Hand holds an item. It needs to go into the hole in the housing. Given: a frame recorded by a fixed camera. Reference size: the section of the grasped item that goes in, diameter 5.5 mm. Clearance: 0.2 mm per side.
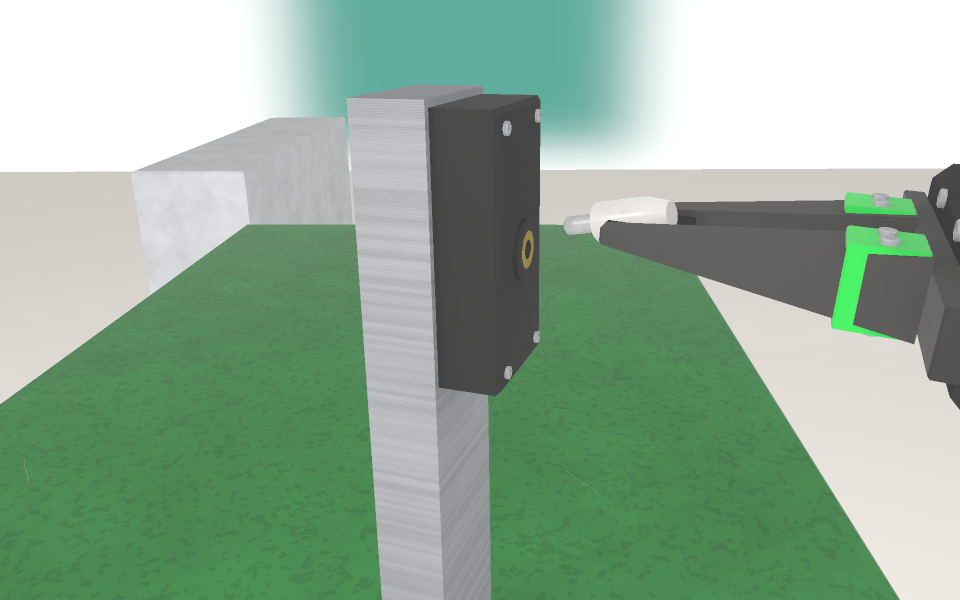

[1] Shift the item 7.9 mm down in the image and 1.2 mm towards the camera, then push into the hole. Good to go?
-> No. Tilt the item's back end 9 degrees down in the image and 18 degrees away from the camera, pivoting on its tip. Then make that move, and slide it straight in.
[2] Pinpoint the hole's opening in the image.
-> (527, 249)
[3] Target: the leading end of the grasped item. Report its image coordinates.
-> (566, 225)
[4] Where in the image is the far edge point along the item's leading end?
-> (570, 225)
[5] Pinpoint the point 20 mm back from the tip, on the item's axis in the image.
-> (628, 219)
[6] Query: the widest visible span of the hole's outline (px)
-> 20
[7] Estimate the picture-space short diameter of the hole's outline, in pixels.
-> 6
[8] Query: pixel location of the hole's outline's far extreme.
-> (530, 249)
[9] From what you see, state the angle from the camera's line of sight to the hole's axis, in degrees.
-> 73
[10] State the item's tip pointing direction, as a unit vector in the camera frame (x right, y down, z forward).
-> [-0.79, 0.04, 0.61]
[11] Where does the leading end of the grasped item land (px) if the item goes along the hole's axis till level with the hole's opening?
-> (531, 223)
